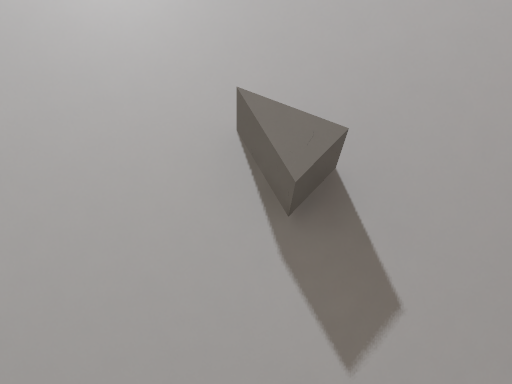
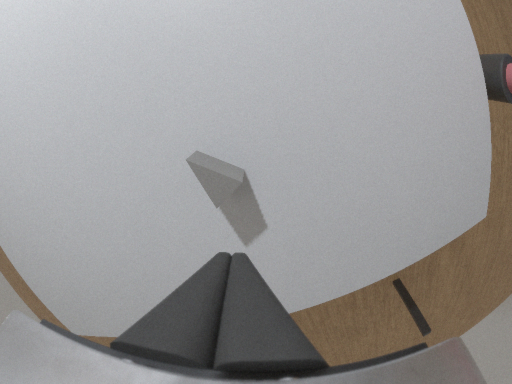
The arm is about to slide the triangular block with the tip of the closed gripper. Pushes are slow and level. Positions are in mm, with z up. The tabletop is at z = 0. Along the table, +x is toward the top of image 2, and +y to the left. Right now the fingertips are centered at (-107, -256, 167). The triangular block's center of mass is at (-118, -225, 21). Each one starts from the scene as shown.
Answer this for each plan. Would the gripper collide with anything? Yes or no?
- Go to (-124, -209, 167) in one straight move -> No
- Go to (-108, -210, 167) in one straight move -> No
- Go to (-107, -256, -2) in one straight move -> Yes
